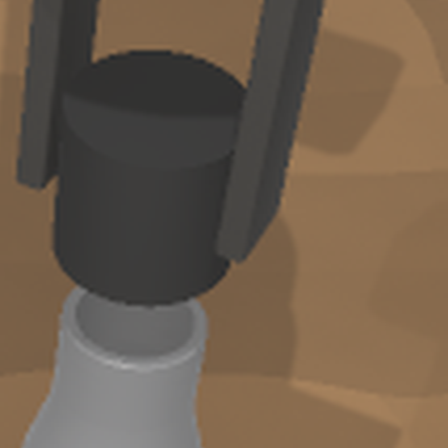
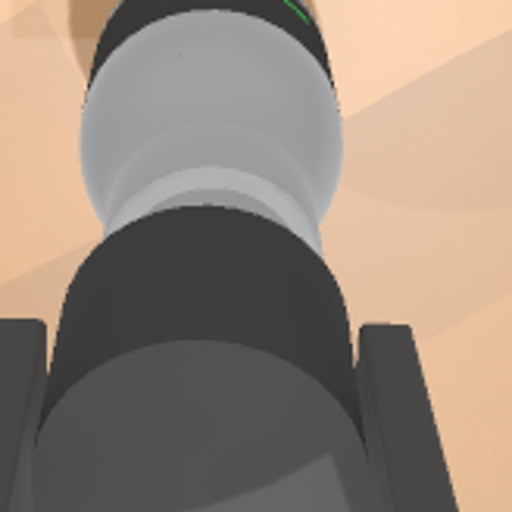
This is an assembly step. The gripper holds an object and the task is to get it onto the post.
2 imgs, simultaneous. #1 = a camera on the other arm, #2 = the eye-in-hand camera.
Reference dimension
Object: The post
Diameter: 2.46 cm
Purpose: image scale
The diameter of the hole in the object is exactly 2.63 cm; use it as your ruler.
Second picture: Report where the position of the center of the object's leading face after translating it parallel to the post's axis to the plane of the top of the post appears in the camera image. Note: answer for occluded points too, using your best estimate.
(204, 274)

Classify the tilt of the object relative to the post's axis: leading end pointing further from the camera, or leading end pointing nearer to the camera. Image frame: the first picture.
Further

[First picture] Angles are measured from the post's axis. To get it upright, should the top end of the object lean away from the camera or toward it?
away

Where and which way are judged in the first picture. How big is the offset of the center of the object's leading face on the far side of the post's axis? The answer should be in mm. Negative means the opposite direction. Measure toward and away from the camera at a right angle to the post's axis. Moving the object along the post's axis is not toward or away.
0.2

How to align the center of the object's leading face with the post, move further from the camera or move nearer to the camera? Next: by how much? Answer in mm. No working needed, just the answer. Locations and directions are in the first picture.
0.2 mm nearer

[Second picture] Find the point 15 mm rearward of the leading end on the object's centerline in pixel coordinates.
(201, 414)

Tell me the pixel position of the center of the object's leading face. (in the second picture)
(204, 335)

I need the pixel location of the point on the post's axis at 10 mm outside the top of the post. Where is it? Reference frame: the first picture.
(142, 270)

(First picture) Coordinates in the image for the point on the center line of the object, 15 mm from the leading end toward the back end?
(151, 171)

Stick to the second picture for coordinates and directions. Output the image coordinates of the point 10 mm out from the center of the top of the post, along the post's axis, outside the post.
(211, 315)

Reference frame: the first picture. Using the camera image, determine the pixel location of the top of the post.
(135, 317)

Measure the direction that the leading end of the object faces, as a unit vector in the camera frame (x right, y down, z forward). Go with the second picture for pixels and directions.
[0.03, -0.45, 0.89]

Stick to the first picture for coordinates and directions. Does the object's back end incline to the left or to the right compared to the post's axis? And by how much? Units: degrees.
1° left

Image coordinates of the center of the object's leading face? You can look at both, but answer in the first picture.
(141, 246)

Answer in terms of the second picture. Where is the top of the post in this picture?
(211, 273)

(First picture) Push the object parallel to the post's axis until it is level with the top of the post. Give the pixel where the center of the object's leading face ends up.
(131, 316)

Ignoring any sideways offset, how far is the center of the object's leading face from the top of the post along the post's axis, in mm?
14.5 mm
